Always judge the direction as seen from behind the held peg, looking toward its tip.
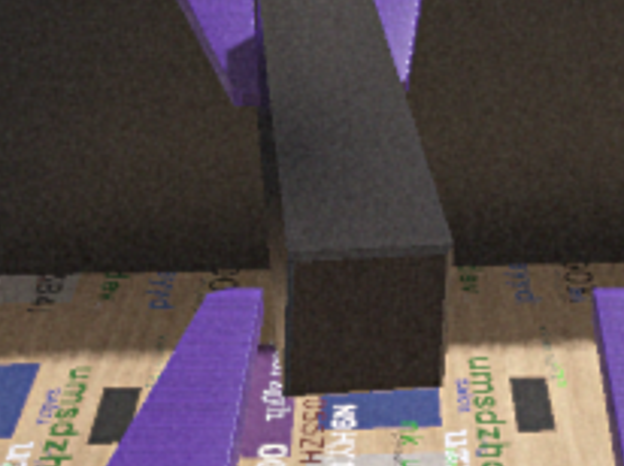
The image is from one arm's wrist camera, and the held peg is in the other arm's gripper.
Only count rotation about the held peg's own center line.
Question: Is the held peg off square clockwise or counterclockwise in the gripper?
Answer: counterclockwise
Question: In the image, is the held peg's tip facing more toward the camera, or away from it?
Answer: toward
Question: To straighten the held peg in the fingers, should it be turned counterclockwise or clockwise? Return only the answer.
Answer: clockwise
